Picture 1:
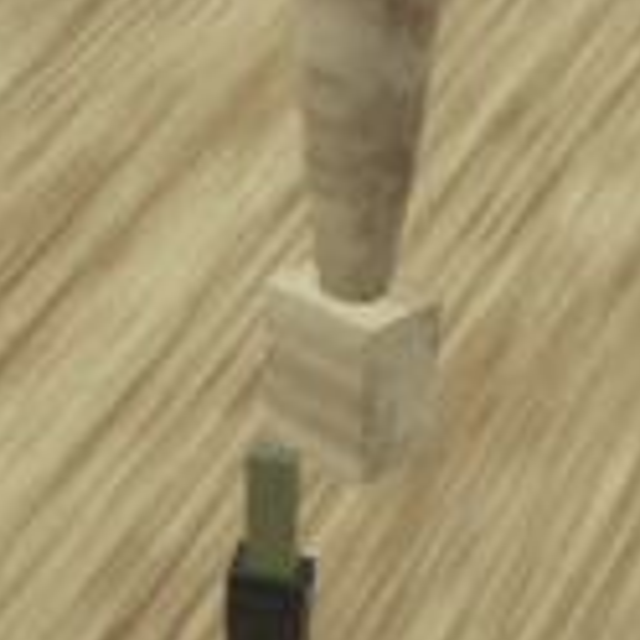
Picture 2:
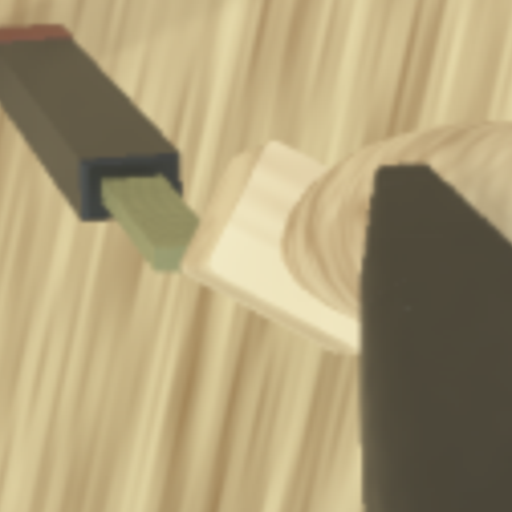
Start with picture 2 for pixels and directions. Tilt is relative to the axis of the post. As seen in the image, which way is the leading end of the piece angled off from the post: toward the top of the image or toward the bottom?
bottom
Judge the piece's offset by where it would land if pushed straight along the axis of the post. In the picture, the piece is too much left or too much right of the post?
Too much right
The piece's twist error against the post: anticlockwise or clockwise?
The twist error is clockwise.
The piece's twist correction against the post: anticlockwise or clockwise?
The twist correction is anticlockwise.
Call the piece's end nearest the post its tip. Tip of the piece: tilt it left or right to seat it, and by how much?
Left by 6°
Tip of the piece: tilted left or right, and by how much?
Right by 6°
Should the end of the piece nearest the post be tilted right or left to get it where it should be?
left
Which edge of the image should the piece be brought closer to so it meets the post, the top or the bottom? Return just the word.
bottom
